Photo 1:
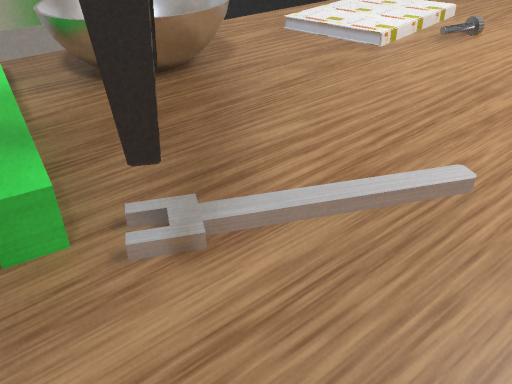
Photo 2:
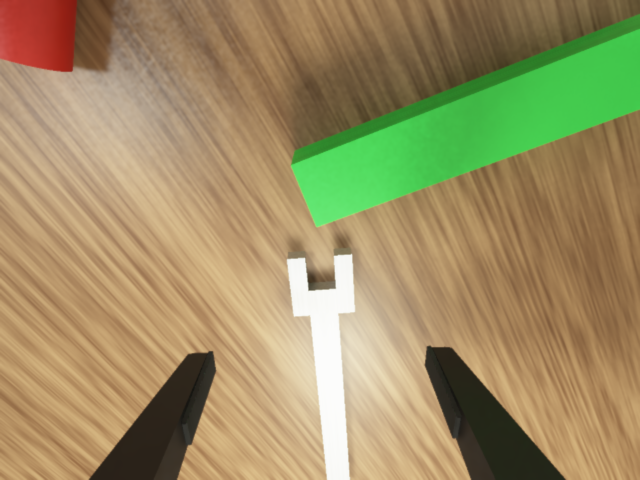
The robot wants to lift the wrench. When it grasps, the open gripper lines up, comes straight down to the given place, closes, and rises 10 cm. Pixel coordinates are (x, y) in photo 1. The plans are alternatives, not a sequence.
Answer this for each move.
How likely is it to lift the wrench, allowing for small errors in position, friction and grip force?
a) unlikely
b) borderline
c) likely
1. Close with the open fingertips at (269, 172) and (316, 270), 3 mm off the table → c
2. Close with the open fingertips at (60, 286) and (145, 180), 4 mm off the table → a
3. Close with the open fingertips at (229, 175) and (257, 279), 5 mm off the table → c
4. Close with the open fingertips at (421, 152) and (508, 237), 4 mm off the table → c
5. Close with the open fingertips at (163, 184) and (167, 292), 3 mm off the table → c
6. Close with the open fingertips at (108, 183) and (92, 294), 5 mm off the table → a
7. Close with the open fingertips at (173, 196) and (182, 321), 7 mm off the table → b
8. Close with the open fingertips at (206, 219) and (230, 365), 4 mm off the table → a
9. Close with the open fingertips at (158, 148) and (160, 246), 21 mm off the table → a
